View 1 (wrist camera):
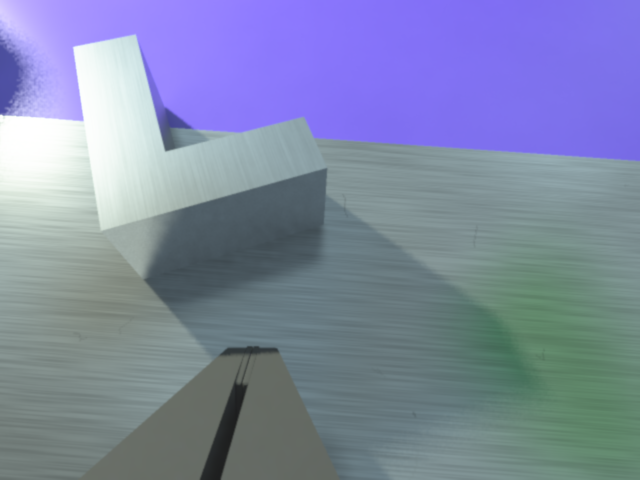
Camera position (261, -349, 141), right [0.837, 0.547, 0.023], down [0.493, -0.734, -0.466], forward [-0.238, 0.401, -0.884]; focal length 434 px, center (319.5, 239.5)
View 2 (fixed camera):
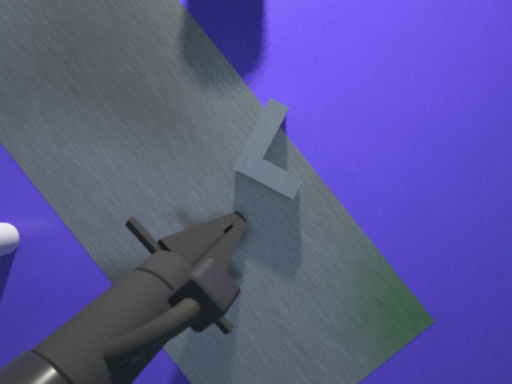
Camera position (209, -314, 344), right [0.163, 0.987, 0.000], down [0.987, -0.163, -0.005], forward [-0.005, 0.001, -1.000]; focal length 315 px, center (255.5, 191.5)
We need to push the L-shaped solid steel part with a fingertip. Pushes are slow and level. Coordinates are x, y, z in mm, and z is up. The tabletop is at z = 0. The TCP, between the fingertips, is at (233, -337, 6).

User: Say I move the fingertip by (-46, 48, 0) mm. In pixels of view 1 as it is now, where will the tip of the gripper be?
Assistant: (232, 190)

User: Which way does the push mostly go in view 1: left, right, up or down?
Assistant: up

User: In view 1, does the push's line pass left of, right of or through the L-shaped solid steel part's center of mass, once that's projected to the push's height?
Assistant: Right of it

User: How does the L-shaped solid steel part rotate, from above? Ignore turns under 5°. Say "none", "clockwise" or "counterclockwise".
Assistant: counterclockwise

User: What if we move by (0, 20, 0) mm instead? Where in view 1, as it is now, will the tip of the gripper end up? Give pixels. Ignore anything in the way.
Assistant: (291, 319)
